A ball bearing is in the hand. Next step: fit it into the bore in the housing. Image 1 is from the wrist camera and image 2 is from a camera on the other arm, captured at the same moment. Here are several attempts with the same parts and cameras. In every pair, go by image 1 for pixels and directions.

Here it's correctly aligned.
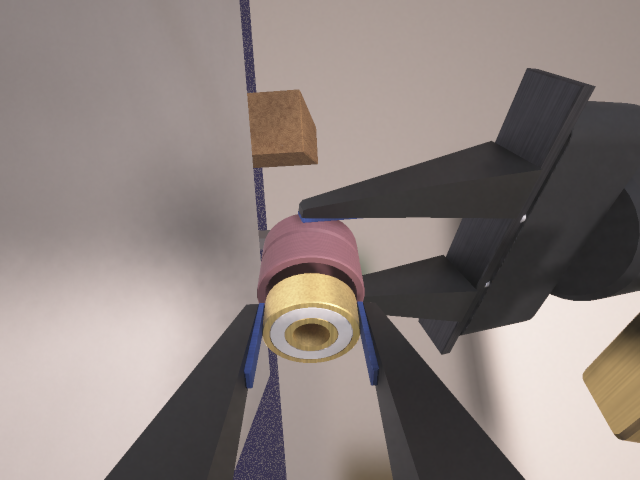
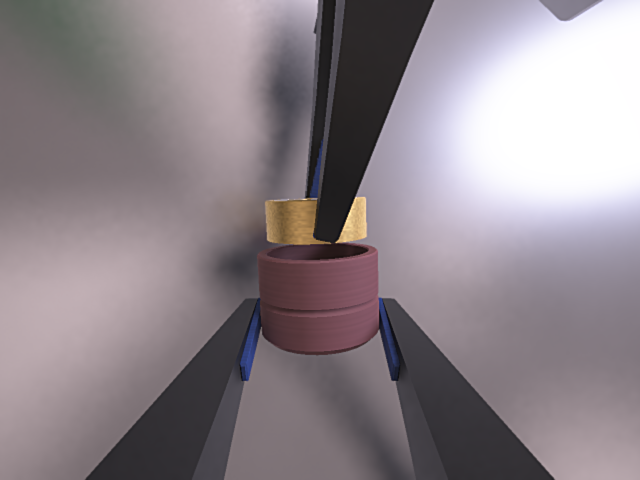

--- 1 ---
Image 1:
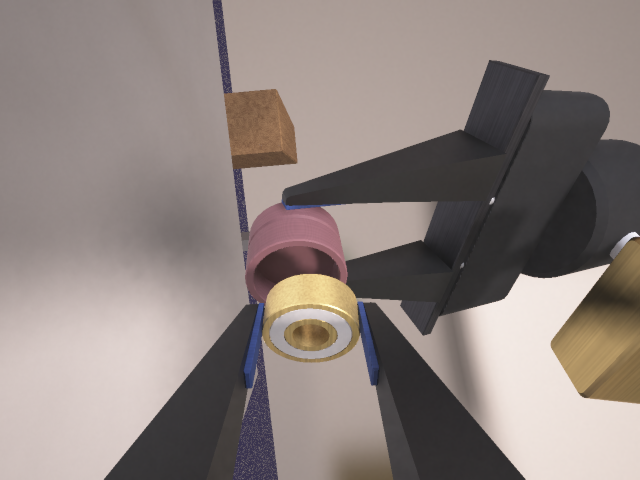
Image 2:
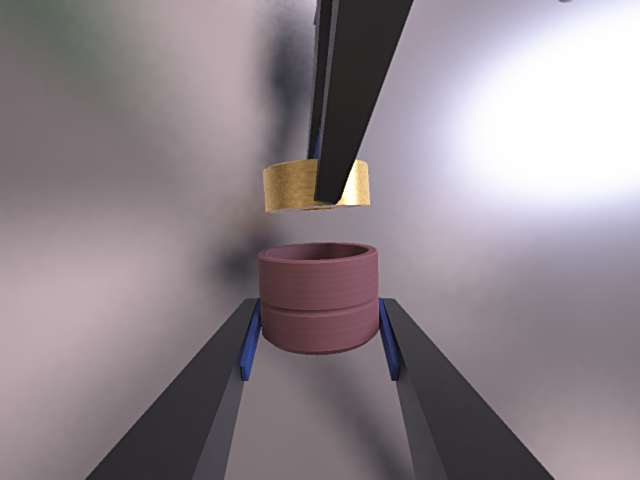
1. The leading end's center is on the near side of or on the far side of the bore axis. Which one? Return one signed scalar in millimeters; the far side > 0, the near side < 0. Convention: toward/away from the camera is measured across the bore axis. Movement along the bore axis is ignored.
0.0

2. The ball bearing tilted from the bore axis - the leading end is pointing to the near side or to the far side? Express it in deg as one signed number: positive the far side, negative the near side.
-1
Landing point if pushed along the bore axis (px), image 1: [309, 279]
